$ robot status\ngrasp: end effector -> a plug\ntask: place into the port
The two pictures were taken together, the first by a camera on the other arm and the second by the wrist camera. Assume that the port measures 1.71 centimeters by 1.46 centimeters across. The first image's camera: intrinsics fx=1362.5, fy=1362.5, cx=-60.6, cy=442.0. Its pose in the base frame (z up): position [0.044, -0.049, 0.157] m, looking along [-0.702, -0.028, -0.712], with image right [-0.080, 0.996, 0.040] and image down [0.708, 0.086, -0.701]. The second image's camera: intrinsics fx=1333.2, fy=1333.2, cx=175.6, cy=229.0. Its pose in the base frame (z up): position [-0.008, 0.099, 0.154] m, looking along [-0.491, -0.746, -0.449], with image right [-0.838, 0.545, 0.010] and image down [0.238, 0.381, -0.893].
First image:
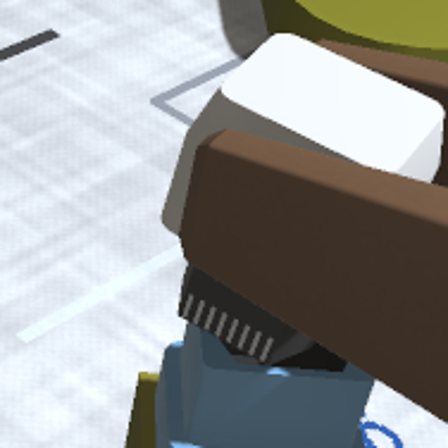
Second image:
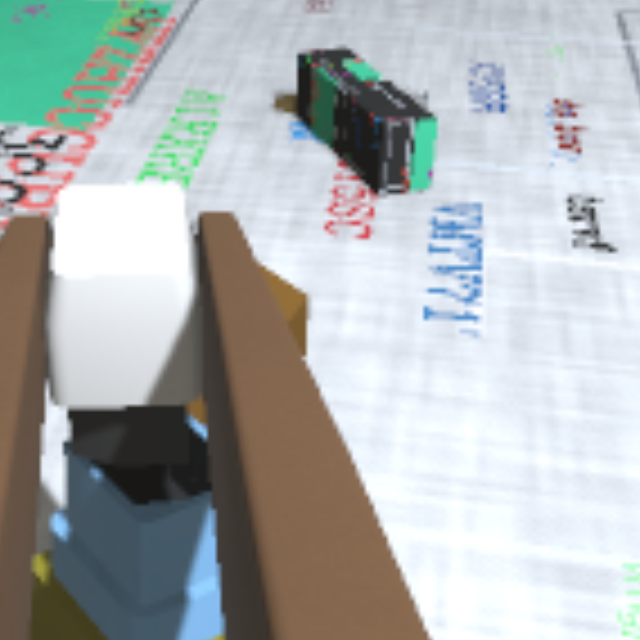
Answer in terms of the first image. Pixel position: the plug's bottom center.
[250, 308]

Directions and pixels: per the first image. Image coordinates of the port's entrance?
[283, 326]

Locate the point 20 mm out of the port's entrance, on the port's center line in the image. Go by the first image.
[324, 183]

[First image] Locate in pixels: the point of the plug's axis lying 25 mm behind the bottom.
[320, 131]

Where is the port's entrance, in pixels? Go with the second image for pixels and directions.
[158, 459]

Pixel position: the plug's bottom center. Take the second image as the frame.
[129, 421]

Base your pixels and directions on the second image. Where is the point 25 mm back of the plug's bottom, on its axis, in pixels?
[121, 255]

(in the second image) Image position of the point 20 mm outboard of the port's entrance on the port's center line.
[159, 320]

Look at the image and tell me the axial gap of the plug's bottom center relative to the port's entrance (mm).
3.4 mm

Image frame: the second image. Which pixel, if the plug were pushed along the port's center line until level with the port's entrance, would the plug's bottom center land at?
[129, 444]

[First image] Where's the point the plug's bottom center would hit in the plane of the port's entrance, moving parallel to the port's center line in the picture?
[244, 330]

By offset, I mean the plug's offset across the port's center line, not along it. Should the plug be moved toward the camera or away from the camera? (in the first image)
away from the camera

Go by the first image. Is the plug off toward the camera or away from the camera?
toward the camera

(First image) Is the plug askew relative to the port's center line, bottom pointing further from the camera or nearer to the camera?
further

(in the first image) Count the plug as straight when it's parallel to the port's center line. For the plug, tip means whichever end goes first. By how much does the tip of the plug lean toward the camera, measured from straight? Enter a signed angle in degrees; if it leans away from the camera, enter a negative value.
-3°

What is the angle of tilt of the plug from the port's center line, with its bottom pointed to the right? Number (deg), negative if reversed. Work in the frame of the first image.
-5

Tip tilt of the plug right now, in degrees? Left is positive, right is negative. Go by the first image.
+5°

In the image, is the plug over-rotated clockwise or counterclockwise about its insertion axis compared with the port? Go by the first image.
clockwise

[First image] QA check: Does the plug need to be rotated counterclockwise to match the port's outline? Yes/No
Yes

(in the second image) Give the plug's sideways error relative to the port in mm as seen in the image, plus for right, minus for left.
-3.7 mm

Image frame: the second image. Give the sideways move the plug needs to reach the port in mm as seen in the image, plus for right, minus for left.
+3.7 mm
